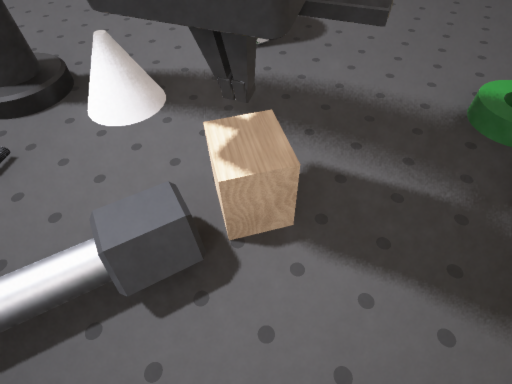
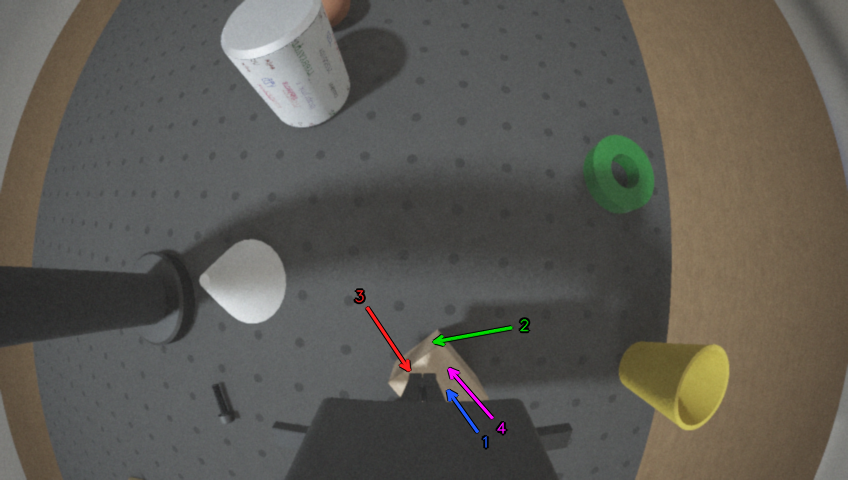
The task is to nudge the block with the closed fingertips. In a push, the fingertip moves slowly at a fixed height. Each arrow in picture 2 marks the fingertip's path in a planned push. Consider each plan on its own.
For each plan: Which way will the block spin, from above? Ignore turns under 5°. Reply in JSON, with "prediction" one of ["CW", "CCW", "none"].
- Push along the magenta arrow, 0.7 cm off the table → {"prediction": "CCW"}
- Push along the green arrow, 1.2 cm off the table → {"prediction": "CCW"}
